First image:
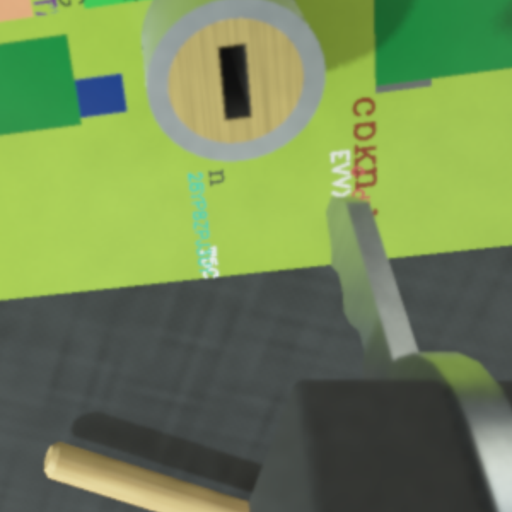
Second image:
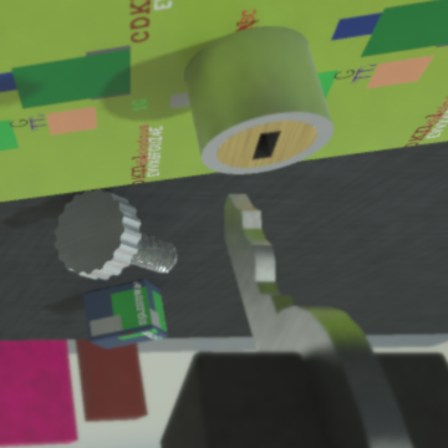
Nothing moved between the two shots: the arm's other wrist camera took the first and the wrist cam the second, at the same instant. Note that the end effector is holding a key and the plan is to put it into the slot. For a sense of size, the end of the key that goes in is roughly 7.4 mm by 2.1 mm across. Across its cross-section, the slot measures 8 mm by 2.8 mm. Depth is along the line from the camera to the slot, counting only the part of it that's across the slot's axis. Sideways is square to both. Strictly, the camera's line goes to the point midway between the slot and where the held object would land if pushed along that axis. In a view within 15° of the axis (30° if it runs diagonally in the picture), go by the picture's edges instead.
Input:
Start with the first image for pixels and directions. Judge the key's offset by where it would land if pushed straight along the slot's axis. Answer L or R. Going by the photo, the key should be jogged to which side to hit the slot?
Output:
L
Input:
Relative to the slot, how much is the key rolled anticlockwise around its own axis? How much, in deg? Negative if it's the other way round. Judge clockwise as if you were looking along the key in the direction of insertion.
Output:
-11
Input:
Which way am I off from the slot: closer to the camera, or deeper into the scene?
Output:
Deeper into the scene.
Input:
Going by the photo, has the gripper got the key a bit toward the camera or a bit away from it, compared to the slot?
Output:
A bit away from the camera, 11 mm.
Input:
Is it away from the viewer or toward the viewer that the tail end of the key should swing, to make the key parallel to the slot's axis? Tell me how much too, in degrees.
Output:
19° toward
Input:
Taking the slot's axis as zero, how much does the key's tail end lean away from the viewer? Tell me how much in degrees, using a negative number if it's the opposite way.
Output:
19
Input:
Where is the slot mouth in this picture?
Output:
(235, 82)
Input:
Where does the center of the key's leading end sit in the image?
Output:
(339, 204)
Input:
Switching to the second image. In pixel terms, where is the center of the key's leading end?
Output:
(235, 200)
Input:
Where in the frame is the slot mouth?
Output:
(265, 145)
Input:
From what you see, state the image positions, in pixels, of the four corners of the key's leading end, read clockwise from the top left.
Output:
(228, 194), (245, 194), (241, 206), (224, 206)
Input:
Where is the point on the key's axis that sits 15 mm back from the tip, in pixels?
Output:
(266, 300)
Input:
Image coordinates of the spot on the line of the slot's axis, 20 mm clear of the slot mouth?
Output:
(301, 283)
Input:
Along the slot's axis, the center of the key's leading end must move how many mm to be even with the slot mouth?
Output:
11 mm
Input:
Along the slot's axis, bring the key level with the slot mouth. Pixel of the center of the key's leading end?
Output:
(217, 122)
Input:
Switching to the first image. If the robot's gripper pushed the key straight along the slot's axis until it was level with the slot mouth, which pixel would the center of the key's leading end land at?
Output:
(316, 152)
